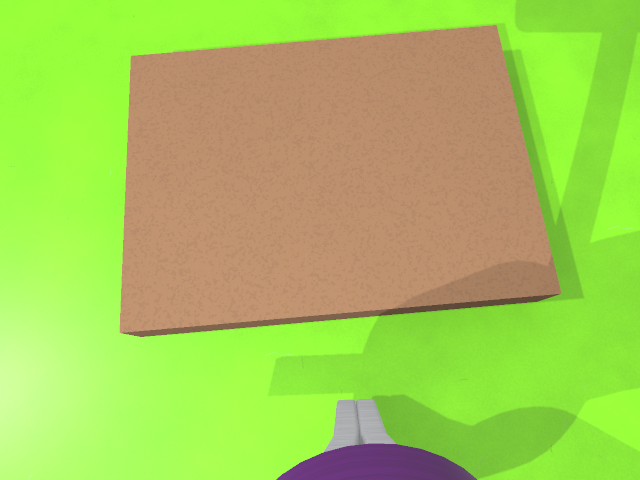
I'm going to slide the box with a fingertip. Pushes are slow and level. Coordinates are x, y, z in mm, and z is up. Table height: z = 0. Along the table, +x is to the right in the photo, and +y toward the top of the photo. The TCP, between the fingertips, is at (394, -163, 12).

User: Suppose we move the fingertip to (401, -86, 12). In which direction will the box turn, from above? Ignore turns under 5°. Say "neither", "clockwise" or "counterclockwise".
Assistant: counterclockwise

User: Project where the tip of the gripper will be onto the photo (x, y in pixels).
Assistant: (367, 229)

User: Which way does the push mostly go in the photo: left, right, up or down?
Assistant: up

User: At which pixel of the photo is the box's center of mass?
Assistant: (326, 174)

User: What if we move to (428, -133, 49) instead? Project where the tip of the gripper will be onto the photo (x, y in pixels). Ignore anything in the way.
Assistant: (463, 333)

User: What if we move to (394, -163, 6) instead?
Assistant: (355, 419)
